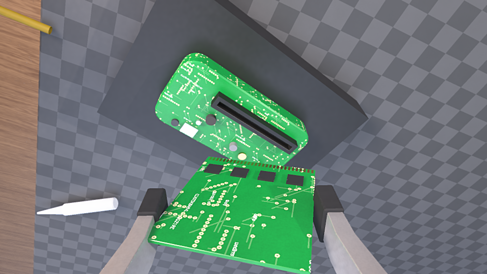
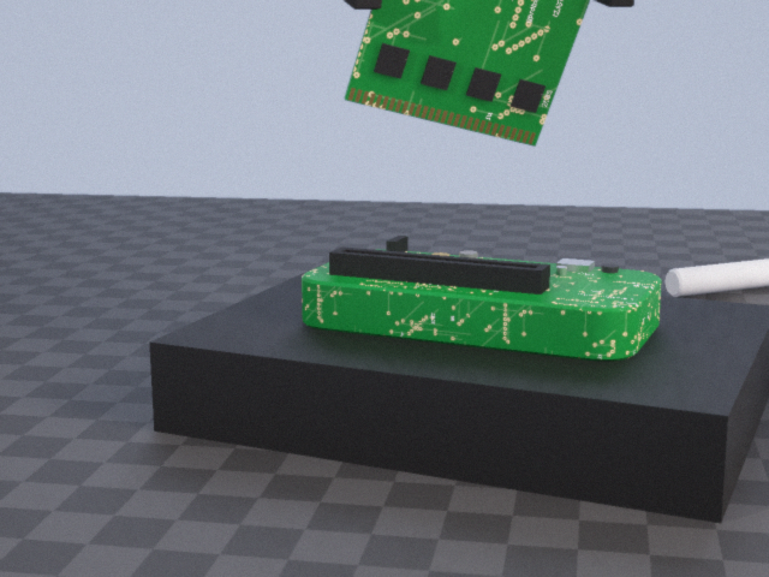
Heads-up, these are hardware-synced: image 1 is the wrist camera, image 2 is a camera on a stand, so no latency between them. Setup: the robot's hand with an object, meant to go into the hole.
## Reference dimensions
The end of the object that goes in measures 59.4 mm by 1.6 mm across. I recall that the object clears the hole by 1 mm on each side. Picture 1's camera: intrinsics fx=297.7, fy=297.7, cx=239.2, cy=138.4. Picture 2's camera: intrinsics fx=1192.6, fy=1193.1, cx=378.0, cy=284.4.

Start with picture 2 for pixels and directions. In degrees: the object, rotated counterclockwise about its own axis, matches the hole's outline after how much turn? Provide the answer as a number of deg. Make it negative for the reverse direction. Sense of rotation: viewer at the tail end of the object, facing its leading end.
-37
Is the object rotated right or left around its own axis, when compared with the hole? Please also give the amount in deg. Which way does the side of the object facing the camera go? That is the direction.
37° right
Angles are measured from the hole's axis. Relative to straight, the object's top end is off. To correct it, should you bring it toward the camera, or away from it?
away
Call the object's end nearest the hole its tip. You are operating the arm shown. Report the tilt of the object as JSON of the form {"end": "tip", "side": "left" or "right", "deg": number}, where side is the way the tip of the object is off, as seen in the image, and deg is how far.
{"end": "tip", "side": "left", "deg": 18}
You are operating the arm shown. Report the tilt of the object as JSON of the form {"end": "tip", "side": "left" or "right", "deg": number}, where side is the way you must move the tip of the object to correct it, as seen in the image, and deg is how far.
{"end": "tip", "side": "right", "deg": 18}
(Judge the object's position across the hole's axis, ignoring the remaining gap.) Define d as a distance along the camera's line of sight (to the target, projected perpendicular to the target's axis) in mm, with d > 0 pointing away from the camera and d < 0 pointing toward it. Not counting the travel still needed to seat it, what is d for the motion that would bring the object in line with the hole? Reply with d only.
2.6
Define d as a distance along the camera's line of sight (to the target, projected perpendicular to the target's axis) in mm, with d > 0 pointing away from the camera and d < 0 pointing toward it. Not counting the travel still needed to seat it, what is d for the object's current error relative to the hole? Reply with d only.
-2.6
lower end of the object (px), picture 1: (259, 164)
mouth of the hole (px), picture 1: (256, 127)
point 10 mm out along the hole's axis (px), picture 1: (257, 136)
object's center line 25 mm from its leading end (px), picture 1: (249, 187)
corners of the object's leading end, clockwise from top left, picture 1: (210, 156), (313, 169), (313, 172), (210, 159)
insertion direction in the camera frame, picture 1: [-0.01, -0.59, 0.81]
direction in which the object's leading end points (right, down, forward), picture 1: [0.25, -0.37, 0.89]
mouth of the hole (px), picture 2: (436, 258)
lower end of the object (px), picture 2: (441, 123)
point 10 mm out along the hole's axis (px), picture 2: (436, 225)
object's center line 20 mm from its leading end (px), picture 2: (464, 57)
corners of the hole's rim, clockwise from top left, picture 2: (341, 251), (346, 249), (538, 265), (534, 268)
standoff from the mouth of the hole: 40.2 mm
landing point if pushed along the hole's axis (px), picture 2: (441, 260)
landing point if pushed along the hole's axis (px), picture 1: (255, 124)
